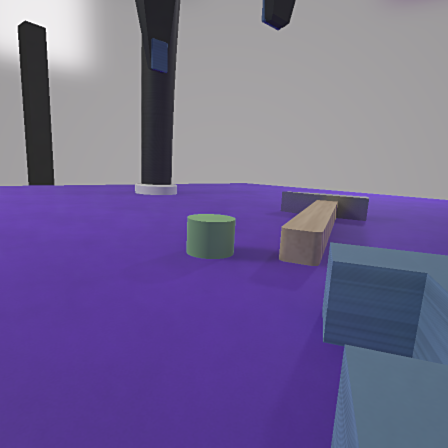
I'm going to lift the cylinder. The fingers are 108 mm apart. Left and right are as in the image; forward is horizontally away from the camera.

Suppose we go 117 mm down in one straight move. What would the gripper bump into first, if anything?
Nothing
